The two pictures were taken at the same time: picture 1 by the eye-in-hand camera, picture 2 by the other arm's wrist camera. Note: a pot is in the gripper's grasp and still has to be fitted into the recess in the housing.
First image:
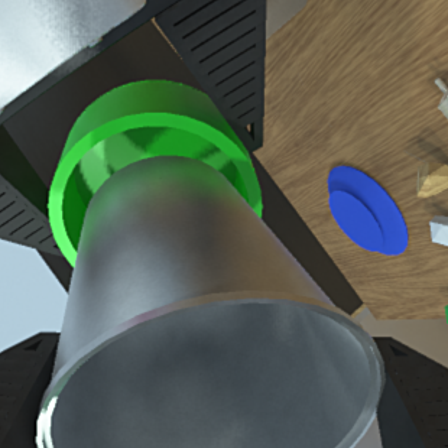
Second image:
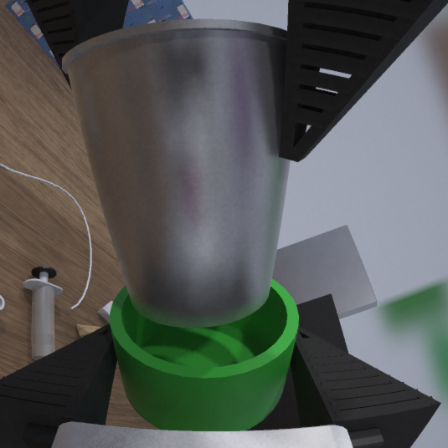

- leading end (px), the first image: [163, 226]
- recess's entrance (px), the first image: [155, 214]
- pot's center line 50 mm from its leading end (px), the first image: [194, 343]
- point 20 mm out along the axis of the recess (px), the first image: [155, 249]
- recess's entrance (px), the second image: [204, 306]
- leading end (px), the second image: [199, 289]
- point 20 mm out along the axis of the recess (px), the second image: [205, 256]
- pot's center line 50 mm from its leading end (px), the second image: [189, 140]
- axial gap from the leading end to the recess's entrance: 6.1 mm
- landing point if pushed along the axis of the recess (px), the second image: [199, 303]
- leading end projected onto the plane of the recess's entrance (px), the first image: [163, 216]

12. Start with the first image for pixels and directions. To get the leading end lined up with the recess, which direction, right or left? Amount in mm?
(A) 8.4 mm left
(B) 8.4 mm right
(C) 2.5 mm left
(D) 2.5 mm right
C

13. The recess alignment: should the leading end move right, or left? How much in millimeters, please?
left, 2.5 mm

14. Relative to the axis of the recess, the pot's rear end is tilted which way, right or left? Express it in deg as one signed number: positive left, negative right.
-7

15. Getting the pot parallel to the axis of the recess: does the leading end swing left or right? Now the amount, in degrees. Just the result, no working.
right, 7 deg

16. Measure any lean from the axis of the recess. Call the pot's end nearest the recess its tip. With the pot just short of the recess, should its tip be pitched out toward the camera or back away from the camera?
Back away from the camera
